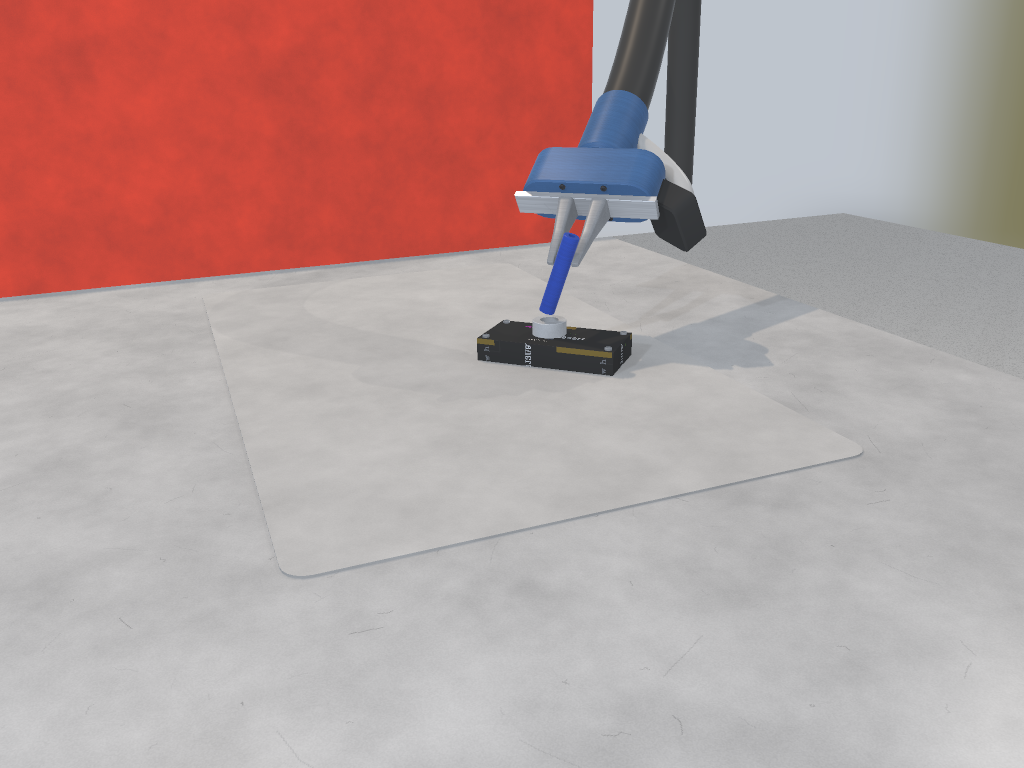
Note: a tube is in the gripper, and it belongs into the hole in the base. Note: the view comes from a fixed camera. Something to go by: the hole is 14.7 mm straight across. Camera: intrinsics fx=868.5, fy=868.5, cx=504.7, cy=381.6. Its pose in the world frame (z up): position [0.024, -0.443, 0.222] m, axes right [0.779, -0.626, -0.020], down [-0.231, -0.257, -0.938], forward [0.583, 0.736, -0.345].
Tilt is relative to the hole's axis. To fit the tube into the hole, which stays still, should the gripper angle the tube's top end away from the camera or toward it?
Angle the top end 10 degrees away from the camera.

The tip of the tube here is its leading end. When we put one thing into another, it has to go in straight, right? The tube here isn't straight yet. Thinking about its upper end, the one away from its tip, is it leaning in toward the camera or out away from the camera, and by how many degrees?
In toward the camera, 10 degrees.

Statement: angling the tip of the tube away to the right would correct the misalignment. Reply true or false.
true

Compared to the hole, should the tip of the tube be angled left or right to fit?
Right.

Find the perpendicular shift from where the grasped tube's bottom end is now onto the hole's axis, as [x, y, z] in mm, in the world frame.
[4.5, 2.1, 0.0]

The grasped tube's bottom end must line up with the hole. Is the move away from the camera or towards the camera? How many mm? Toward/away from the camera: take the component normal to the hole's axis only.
Hard to tell from this view: somewhere between 2 mm towards and 11 mm away. A closer look or another angle would help.

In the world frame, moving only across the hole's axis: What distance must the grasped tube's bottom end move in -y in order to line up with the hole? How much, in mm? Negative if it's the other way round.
-2

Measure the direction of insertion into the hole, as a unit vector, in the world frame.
[0.00, 0.00, -1.00]
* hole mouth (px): [549, 319]
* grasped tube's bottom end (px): [546, 310]
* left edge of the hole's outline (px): [540, 319]
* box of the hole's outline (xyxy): [540, 317, 558, 322]
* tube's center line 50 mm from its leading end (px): [566, 253]
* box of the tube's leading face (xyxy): [539, 306, 554, 314]
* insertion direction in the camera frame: [0.02, 0.94, 0.34]
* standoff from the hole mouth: 8 mm
